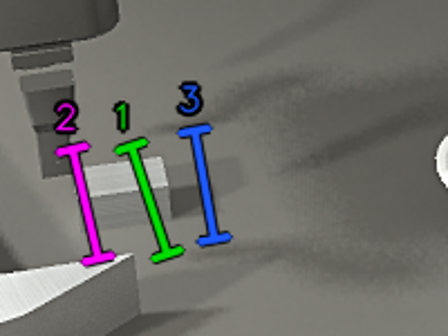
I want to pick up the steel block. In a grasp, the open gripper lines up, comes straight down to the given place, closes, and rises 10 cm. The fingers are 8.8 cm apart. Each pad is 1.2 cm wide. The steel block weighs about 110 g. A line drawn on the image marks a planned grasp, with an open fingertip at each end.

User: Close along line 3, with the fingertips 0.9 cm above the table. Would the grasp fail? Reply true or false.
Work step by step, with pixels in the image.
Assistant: Open fingertips: [194, 130] and [214, 239]
Way in: clear.
Between the pads: nothing. They close 0.9 cm to the side of it.
Answer: true
